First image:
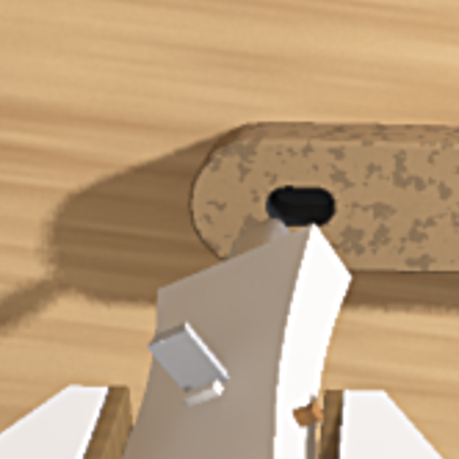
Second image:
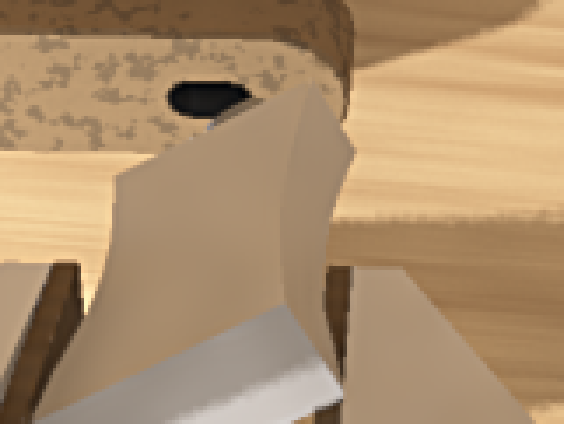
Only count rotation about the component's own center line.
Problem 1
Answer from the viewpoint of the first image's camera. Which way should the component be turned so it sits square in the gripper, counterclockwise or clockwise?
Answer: Clockwise
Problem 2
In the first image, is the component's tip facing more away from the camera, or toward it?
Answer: Away
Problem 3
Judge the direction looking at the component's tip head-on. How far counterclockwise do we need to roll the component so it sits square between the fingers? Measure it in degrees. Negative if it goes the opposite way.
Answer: 29
